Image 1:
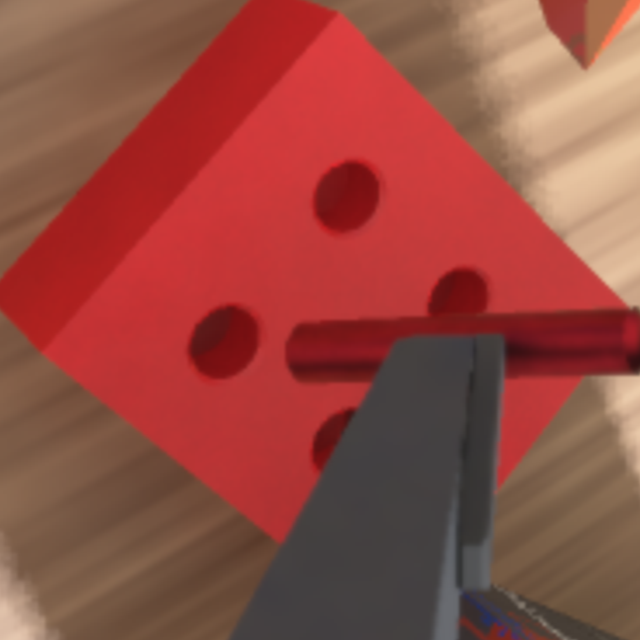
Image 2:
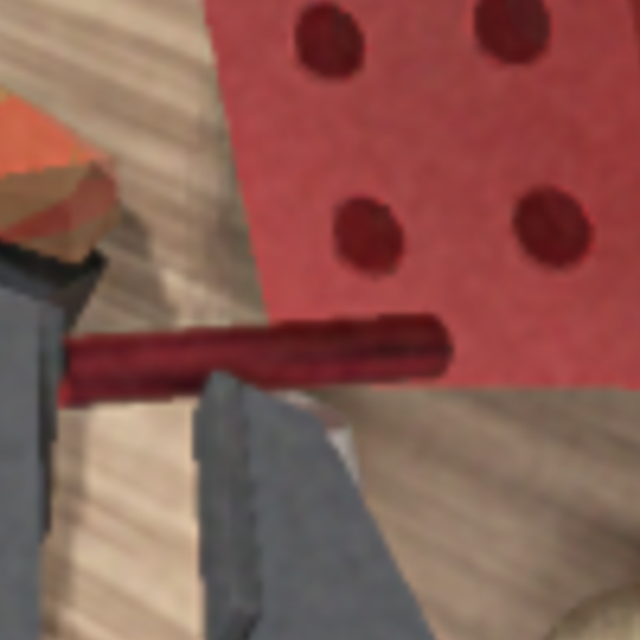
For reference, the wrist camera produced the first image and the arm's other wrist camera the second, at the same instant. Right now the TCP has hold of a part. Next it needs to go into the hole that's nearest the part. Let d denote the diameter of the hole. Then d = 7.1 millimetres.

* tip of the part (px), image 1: [296, 353]
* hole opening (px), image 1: [227, 344]
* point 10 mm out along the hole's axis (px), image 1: [269, 377]
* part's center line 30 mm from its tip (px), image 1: [607, 341]
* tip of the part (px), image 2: [440, 345]
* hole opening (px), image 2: [549, 229]
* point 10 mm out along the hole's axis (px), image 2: [502, 267]
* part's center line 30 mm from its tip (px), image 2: [91, 370]
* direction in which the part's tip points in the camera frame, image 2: [0.92, 0.03, 0.39]
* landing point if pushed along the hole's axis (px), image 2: [526, 273]
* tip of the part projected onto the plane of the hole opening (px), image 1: [221, 297]
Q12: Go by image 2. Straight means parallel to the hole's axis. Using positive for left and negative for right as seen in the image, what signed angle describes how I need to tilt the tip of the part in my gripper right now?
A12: 34°
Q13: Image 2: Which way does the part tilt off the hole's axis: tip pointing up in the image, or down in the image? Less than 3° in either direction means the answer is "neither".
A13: down
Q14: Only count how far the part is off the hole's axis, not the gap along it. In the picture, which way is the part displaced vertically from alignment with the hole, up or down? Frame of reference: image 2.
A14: Down
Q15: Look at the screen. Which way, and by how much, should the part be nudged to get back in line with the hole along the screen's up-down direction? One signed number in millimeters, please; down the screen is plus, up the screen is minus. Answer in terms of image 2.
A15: -4 mm
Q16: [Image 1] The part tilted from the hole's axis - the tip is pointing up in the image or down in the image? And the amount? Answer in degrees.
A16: down, 10°
